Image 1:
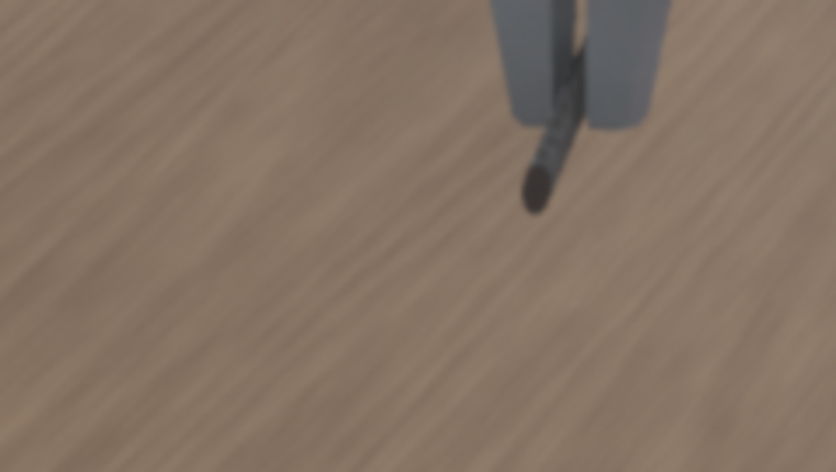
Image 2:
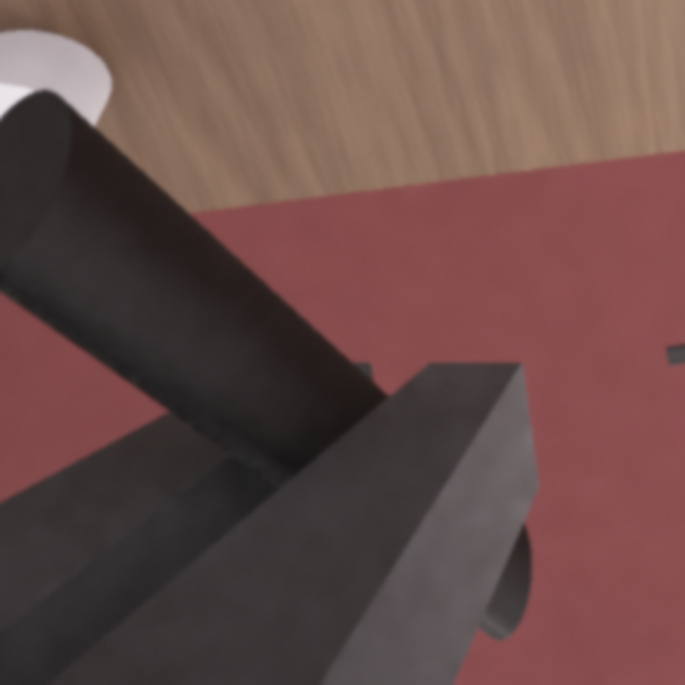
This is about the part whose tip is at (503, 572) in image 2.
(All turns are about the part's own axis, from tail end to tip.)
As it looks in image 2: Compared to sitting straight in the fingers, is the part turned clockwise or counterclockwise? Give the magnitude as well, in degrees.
Counterclockwise, 18 degrees

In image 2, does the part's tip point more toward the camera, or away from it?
Away

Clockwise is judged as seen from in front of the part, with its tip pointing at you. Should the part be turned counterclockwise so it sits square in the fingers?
Yes

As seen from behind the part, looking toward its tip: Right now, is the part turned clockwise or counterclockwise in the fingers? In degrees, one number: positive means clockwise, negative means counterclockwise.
-18
